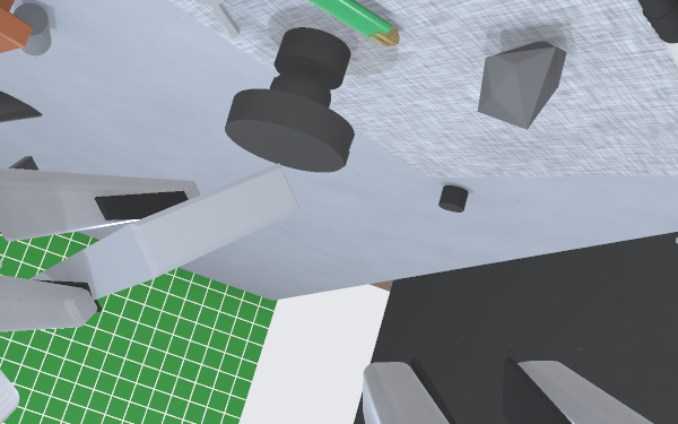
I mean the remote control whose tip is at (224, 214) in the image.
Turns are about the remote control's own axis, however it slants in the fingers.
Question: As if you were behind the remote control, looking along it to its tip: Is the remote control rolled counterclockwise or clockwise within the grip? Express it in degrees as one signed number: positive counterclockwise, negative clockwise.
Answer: +18
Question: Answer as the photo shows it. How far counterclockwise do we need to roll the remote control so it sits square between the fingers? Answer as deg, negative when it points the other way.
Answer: +18
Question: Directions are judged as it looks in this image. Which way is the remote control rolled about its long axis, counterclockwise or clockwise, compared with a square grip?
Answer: Clockwise
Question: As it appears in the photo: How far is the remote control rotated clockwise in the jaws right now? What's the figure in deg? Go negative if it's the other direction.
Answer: +18
